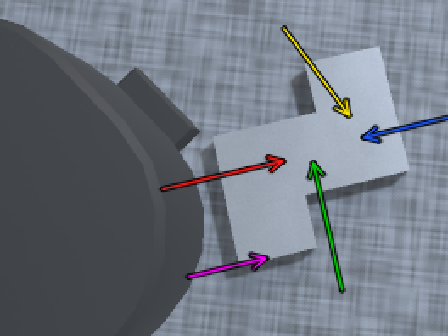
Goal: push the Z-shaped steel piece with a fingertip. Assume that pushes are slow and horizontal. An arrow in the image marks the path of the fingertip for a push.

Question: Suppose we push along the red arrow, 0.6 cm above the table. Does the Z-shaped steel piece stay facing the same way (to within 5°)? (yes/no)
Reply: yes
